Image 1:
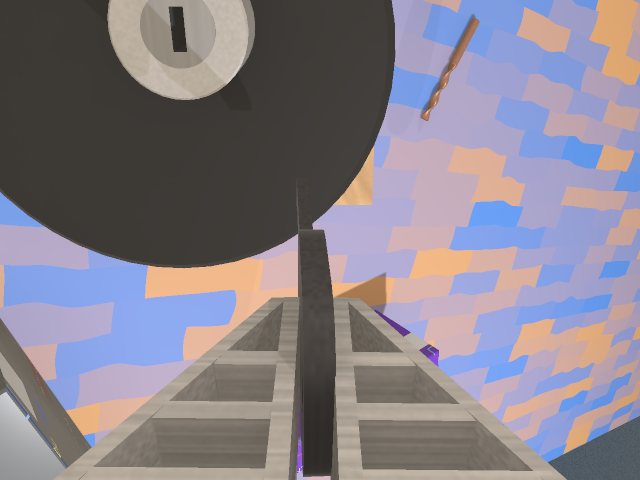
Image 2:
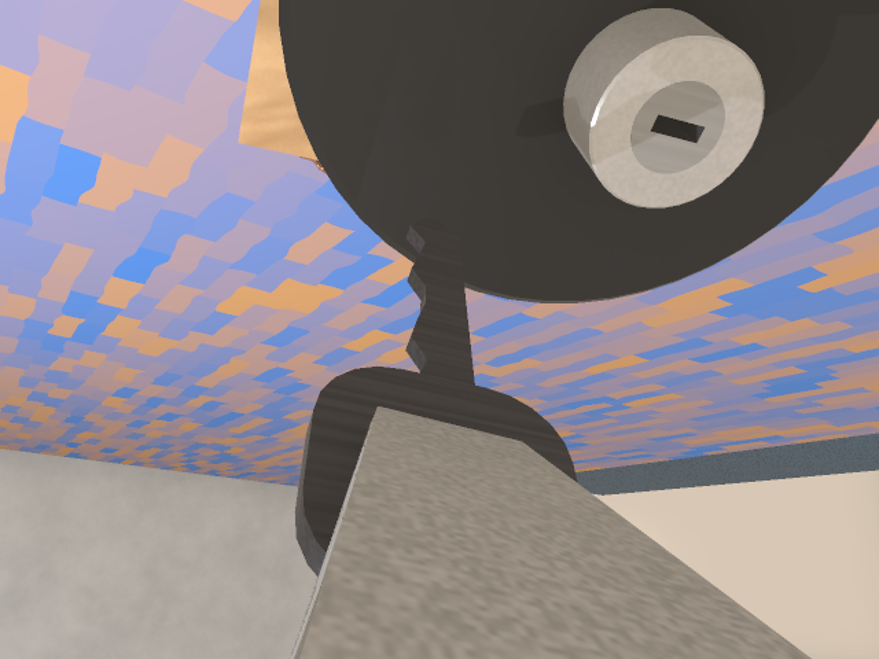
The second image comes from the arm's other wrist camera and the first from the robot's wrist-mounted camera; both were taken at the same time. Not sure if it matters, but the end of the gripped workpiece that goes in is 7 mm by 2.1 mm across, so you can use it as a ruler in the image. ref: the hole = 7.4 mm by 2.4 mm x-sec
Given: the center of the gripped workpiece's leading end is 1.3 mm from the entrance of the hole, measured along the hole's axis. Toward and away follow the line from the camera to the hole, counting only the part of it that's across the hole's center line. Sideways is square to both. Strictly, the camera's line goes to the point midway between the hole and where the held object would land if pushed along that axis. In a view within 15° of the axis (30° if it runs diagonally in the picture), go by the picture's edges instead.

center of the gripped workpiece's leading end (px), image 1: (301, 188)
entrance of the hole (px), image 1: (178, 29)
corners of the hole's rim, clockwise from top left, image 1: (168, 6), (182, 6), (187, 51), (173, 51)
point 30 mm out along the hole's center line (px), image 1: (126, 48)
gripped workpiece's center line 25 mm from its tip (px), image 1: (306, 256)
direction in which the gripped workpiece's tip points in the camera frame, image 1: [-0.06, -0.51, 0.86]
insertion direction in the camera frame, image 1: [-0.02, -0.42, 0.91]
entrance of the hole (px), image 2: (677, 129)
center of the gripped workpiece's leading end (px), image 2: (431, 226)
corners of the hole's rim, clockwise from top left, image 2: (658, 114), (705, 126), (696, 143), (650, 131)
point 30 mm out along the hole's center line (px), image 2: (789, 243)
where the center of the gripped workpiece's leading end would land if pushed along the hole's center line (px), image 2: (430, 222)
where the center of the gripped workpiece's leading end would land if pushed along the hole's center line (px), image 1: (301, 185)

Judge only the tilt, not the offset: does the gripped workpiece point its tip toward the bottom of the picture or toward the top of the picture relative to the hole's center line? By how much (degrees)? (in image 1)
5° up

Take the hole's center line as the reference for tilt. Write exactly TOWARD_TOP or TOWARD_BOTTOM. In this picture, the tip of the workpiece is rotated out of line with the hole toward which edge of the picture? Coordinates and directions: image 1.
TOWARD_TOP

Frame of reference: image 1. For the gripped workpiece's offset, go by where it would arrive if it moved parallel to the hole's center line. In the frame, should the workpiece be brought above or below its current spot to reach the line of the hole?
Above

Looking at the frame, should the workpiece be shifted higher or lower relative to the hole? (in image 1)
Higher

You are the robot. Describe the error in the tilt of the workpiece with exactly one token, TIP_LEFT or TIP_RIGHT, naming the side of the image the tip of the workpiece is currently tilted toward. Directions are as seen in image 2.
TIP_RIGHT

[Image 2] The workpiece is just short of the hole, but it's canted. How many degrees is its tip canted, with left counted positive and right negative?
-5°
